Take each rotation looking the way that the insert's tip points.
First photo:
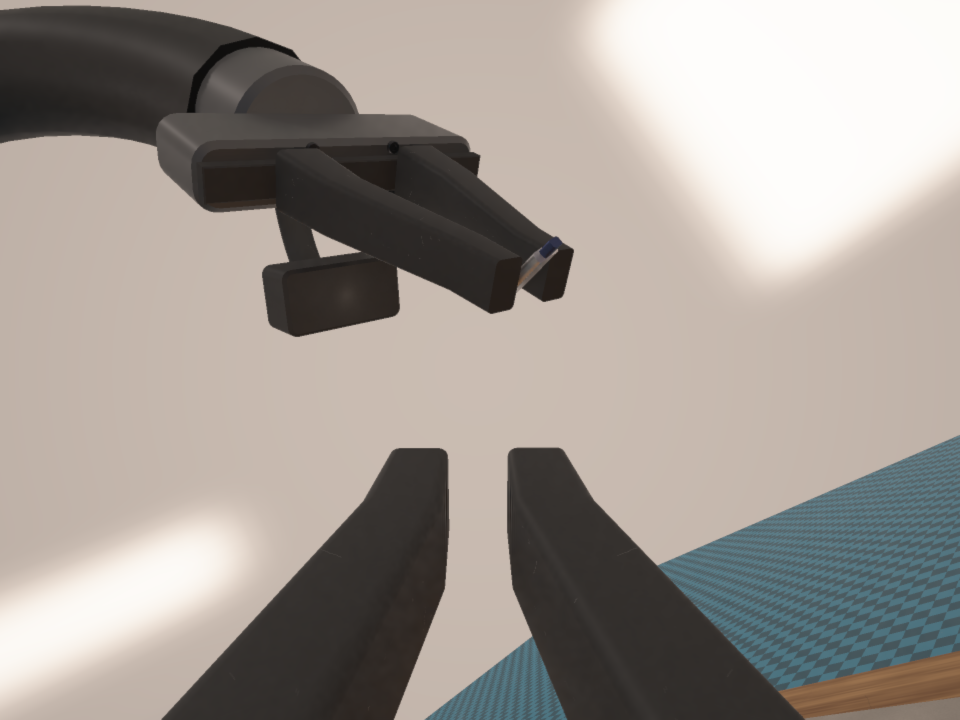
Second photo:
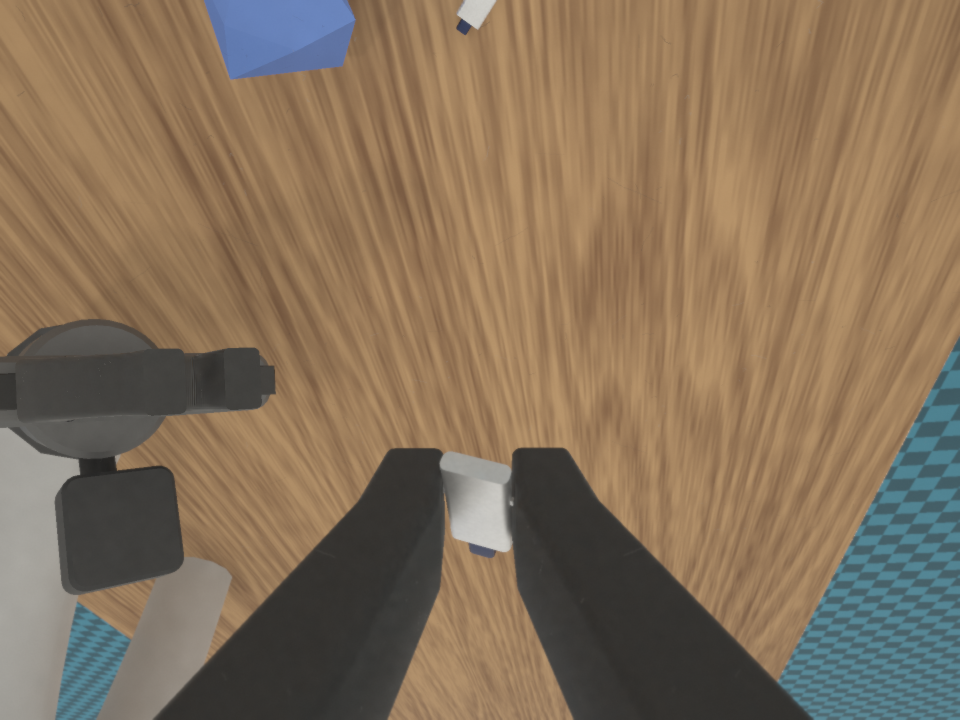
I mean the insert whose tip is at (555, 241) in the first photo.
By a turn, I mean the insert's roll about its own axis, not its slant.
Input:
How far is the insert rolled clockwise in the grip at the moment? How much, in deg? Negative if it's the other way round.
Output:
18
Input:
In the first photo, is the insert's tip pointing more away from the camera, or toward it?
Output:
Toward
